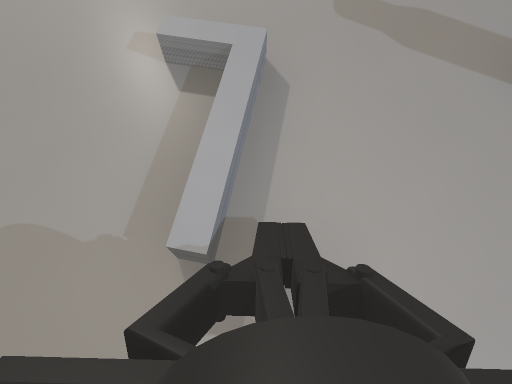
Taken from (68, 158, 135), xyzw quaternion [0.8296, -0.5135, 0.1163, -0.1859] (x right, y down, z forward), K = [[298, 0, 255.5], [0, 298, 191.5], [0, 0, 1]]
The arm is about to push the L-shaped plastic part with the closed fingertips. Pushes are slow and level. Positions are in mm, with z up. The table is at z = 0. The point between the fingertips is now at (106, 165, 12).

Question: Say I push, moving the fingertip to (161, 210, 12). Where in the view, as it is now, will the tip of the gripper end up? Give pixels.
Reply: (245, 107)

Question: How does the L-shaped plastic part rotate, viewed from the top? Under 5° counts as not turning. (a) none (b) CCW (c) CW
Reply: a

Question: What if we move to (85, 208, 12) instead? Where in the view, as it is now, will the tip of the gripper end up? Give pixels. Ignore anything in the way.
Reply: (167, 236)

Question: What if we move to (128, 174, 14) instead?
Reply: (281, 184)
